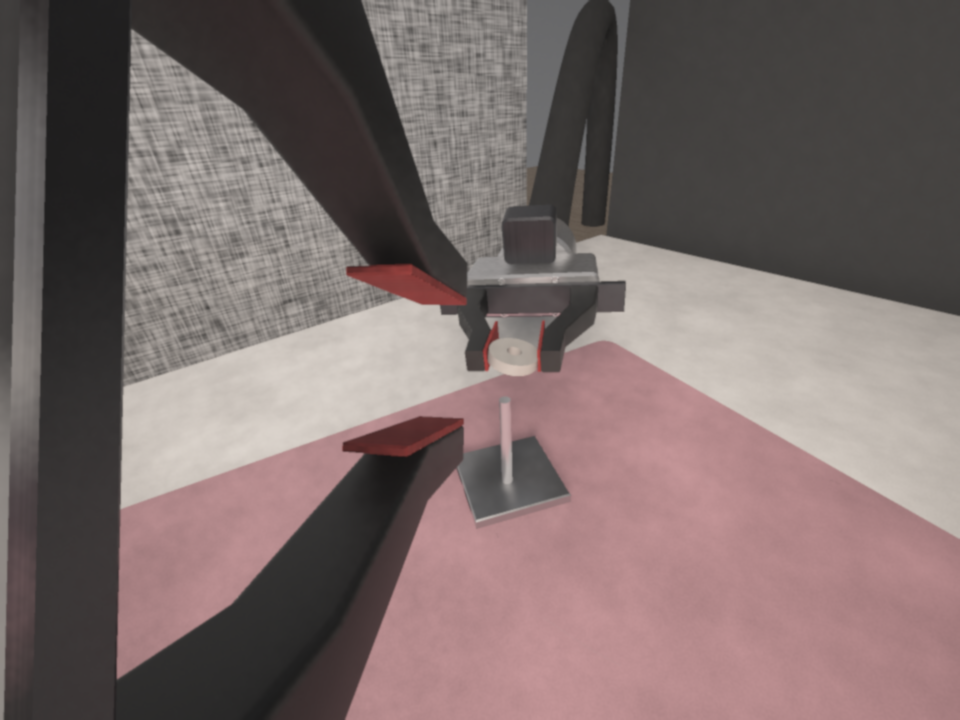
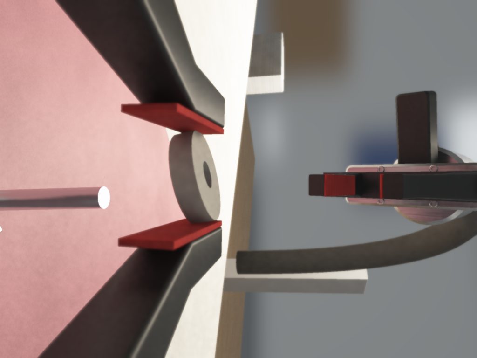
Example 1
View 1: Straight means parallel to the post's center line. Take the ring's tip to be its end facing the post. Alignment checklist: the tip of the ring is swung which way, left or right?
left

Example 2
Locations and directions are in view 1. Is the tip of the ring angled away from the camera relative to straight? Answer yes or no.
yes

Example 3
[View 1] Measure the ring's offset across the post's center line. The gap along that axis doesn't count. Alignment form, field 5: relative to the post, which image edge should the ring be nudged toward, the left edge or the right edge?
Left edge

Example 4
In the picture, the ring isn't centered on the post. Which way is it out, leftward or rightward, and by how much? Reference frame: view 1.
Rightward, 4 mm
